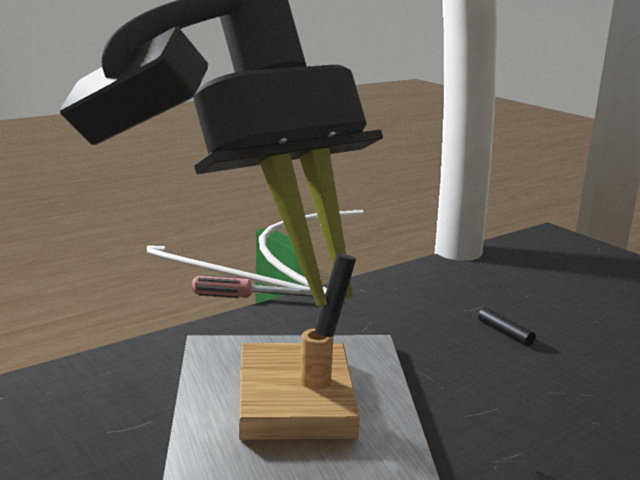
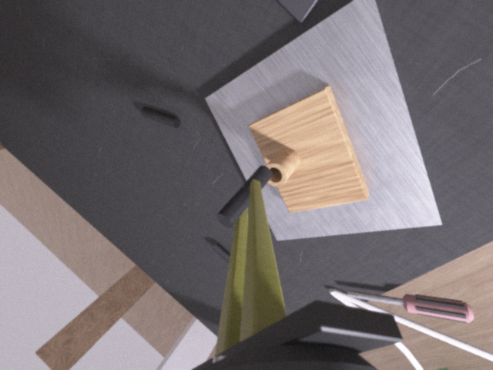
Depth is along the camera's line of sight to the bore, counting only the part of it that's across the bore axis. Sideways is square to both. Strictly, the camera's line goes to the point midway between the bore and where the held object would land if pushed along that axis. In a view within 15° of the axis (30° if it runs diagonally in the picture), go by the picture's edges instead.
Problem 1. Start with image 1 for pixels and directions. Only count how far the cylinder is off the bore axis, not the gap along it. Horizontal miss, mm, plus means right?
3.6 mm
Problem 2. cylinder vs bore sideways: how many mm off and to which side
3.6 mm, right
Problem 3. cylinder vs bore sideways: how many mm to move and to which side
3.6 mm, left
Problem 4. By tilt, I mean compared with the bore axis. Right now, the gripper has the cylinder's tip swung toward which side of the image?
Left
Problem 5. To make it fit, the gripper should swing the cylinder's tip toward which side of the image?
Right
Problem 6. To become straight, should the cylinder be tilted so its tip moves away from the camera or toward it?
It should be tilted so its tip moves away from the camera.
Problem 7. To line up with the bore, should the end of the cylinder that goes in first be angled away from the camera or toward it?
away
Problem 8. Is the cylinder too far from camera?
No
